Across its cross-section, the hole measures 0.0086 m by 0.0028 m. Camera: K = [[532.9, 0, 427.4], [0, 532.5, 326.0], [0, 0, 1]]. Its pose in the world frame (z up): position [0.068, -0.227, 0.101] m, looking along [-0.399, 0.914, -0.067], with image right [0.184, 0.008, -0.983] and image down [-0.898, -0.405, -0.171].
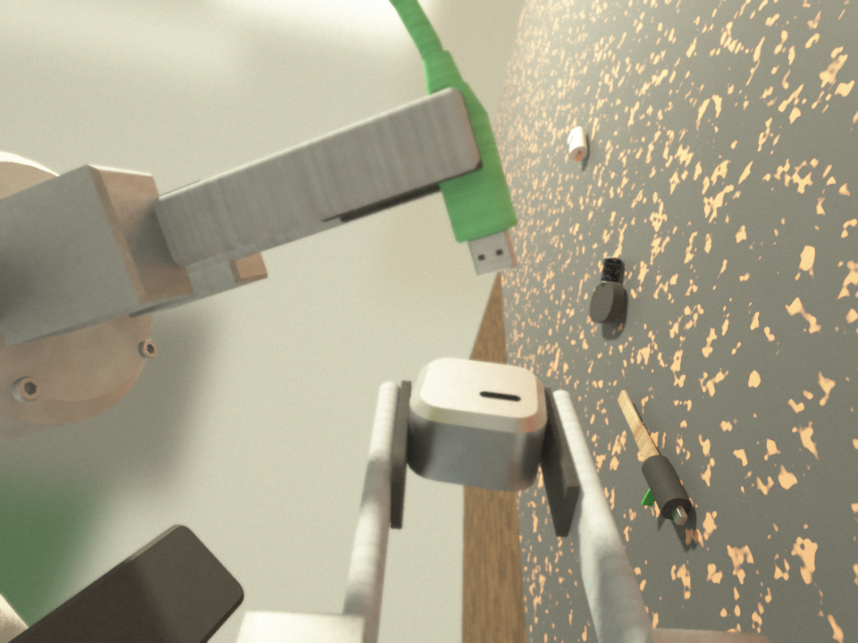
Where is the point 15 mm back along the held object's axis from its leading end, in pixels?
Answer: (475,192)

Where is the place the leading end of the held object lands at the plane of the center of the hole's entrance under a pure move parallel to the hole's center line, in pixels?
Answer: (483,394)

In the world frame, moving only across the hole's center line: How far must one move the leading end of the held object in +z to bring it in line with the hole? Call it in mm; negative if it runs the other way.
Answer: -3

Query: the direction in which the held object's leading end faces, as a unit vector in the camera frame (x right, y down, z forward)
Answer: [0.29, 0.95, 0.13]

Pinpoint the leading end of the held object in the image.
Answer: (497,271)

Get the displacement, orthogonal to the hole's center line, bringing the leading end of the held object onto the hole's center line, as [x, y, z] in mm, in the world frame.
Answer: [0.4, -0.5, -3.4]

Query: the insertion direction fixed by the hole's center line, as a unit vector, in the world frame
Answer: [-0.99, -0.02, -0.12]

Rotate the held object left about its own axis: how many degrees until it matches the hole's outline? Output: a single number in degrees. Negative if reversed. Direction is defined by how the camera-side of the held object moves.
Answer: -18

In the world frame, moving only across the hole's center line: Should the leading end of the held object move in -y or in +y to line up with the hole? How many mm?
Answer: -y, 1 mm

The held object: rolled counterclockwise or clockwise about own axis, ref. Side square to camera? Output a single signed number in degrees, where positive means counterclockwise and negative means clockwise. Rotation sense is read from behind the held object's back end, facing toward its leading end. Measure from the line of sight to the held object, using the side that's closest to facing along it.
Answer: -22

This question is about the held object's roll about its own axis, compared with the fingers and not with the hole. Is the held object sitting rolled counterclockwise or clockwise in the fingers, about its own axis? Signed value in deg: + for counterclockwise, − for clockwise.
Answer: -18

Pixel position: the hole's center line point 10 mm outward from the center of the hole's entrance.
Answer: (505,352)

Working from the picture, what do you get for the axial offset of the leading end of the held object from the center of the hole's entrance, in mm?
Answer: 26 mm

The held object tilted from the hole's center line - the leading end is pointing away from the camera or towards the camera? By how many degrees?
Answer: towards, 12°

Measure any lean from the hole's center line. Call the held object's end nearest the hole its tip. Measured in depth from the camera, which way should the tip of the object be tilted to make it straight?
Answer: Away from the camera

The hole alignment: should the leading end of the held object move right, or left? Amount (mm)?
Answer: right, 3 mm

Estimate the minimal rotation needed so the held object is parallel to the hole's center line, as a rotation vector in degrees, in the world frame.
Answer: [1, 21, -14]

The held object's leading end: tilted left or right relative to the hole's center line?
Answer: right

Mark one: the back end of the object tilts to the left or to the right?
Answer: left
